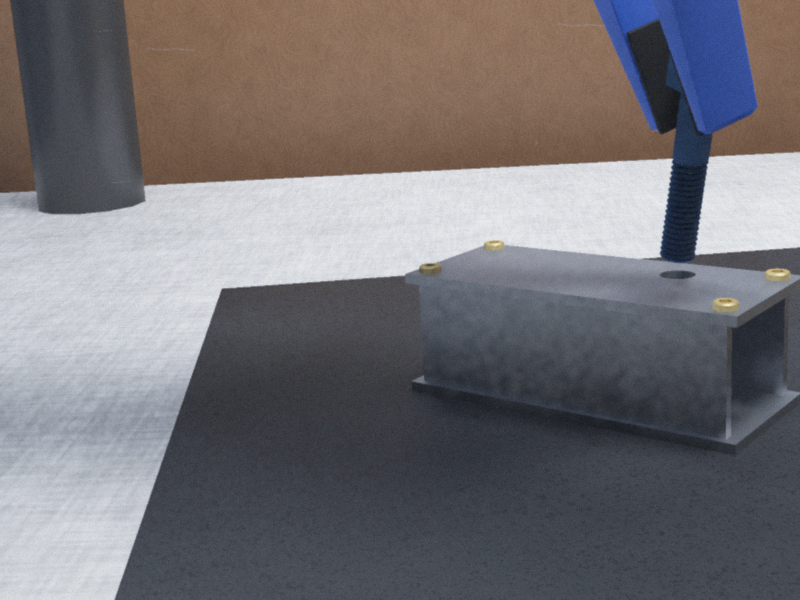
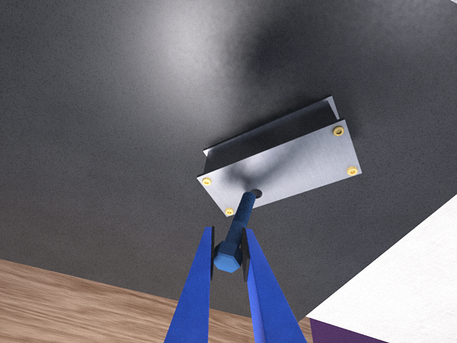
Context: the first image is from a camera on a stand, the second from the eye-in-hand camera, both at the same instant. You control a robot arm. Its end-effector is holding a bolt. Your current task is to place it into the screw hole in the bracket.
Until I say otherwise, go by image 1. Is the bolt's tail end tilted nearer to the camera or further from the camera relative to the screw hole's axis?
Nearer

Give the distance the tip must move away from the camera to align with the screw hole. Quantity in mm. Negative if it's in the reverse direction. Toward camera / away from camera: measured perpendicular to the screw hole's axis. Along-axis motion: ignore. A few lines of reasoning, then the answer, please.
Image 1: tip at (677, 256), screw hole at (677, 274)
Image 2: tip at (249, 196), screw hole at (255, 193)
Let g be the gap along the axis, d the offset away from image 1's camera, and s the offset to the right in image 1
s ≈ -0.1 mm
In image 1 it looks 5.2 mm out along the axis: 0.97 g + 0.24 d = 5.2
In image 2 it looks -4.5 mm across the axis (right is positive): 0.77 d - 0.64 s = -4.5
Solving: g = 6.8 mm, d = -5.9 mm
Answer: +5.9

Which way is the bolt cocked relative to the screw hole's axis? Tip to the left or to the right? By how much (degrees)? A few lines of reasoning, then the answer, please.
Tip at (677, 256)
30 mm back along its center line: (690, 155)
If it were straight, that would be at (676, 149)
The difference has a component of 13.9 px to the right
At about 3.78 px/mm, that's 13.9 / 3.78 = 3.7 mm
Its tail end leans asin(3.7 / 30) = 7° that way, so its tip points to the left
Answer: Left, 7 deg

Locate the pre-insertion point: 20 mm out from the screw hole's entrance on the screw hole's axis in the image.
(677, 206)

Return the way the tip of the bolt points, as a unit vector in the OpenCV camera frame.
[-0.02, 0.89, 0.46]

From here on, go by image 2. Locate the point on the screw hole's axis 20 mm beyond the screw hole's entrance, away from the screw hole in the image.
(255, 213)

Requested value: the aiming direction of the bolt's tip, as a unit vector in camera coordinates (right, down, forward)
[0.29, -0.58, 0.76]

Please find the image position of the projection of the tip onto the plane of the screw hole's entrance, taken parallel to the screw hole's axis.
(249, 190)

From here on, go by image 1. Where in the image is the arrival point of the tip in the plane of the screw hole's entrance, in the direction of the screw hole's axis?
(677, 279)

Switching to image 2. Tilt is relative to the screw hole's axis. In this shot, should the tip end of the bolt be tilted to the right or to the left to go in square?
It should be tilted to the left.

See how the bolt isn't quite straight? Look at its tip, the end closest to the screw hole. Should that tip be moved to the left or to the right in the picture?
Left
